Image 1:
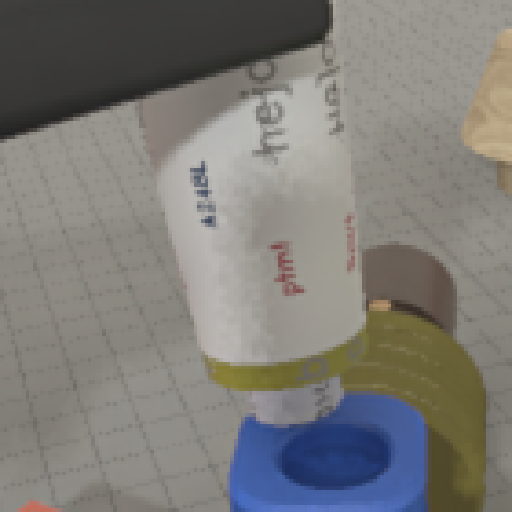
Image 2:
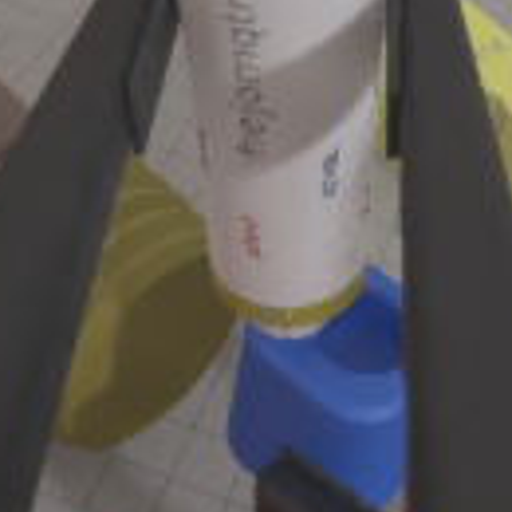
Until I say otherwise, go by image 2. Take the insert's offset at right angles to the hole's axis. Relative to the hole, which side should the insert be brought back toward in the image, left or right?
Right

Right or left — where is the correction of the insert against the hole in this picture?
Right

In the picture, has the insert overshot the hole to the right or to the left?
It has overshot to the left.

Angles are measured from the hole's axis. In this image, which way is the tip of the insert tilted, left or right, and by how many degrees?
Right, 10 degrees

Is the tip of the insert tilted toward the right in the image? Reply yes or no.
yes
